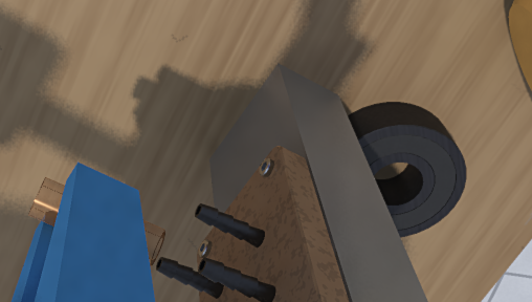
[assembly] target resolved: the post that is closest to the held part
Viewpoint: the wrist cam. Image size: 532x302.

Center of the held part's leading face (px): x=157, y=248
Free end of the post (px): x=202, y=265
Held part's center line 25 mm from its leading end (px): x=40, y=197
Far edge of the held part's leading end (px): x=155, y=247
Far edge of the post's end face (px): x=199, y=264
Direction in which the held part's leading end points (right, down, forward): [0.91, 0.41, 0.05]
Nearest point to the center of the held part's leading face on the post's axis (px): x=157, y=245
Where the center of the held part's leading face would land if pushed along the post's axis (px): x=202, y=268

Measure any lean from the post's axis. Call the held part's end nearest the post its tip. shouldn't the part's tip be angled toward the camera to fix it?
no

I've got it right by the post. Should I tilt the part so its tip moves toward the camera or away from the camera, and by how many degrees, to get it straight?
Tip away from the camera, 10°
